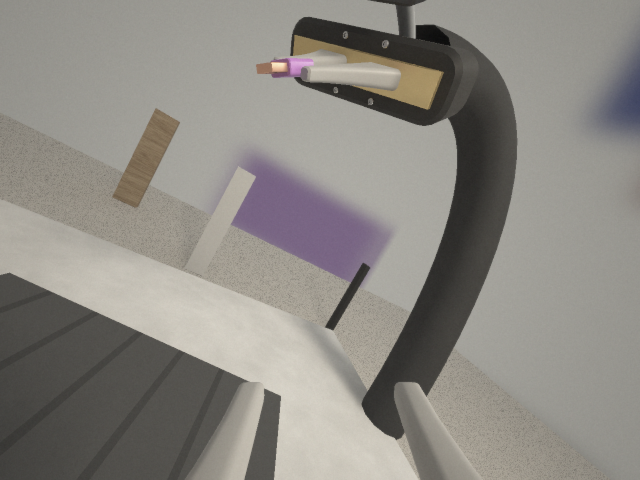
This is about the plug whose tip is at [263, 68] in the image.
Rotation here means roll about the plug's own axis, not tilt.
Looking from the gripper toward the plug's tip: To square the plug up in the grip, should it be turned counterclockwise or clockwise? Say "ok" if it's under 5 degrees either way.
Counterclockwise
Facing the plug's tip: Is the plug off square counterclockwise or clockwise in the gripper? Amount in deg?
Counterclockwise, 16 degrees
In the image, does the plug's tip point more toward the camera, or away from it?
Toward
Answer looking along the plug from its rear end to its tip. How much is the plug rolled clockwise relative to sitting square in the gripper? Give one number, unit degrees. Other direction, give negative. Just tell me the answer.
16
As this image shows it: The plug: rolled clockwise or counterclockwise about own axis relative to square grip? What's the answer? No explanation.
Counterclockwise
